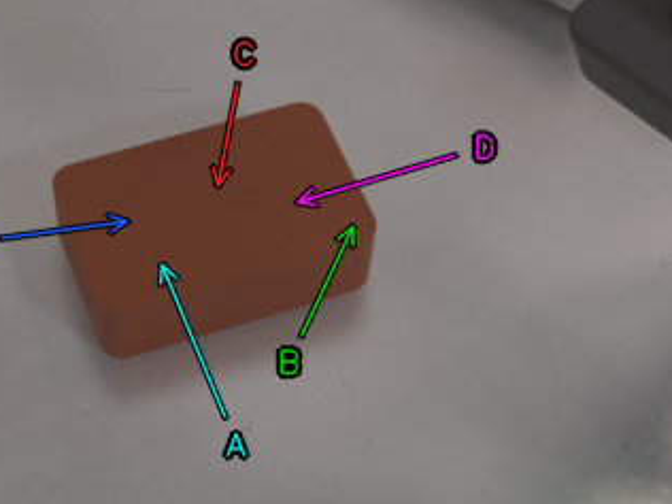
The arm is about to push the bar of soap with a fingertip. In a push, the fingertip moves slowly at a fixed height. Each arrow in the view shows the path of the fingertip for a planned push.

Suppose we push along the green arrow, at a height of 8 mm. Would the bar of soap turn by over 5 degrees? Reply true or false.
true
